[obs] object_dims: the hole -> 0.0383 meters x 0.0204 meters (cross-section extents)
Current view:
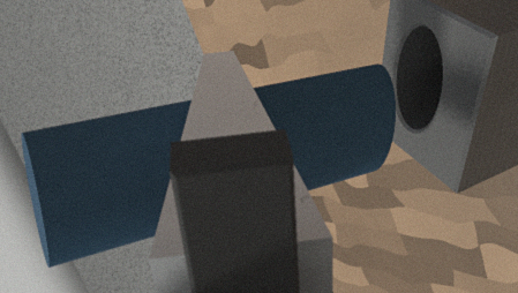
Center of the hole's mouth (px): [416, 81]
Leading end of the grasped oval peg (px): [373, 119]
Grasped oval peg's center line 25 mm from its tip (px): [308, 135]
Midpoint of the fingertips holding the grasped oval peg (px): [228, 137]
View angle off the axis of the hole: 51.8 degrees
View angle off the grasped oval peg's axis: 51.8 degrees
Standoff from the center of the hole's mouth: 0.0182 m
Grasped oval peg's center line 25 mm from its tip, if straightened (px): [307, 145]
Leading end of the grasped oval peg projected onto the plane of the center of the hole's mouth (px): [417, 102]
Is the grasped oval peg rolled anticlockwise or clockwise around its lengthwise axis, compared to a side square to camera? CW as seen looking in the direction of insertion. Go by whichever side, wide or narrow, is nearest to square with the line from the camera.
Clockwise
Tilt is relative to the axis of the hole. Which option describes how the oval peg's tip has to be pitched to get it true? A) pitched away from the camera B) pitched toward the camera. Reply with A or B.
B
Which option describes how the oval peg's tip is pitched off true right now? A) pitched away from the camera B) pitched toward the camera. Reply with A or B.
A
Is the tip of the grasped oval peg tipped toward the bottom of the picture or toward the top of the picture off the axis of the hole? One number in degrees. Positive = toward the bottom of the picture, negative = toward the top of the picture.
5.8
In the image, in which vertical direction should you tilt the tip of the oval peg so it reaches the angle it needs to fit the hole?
Up
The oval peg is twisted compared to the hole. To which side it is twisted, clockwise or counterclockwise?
Counterclockwise
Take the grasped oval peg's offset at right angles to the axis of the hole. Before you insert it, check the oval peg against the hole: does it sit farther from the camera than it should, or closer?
Farther
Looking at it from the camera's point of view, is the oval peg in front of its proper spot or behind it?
behind
